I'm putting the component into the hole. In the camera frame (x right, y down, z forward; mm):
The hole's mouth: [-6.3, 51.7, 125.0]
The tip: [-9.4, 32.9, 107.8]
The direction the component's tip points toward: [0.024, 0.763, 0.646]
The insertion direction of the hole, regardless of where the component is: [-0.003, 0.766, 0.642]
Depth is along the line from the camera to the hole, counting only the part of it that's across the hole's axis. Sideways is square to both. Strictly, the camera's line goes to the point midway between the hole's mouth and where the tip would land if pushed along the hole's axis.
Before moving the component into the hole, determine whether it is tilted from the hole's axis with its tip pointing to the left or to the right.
right
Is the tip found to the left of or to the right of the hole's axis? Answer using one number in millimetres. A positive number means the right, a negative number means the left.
-3.3
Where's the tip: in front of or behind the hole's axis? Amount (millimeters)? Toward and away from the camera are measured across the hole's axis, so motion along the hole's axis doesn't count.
0.8 mm in front
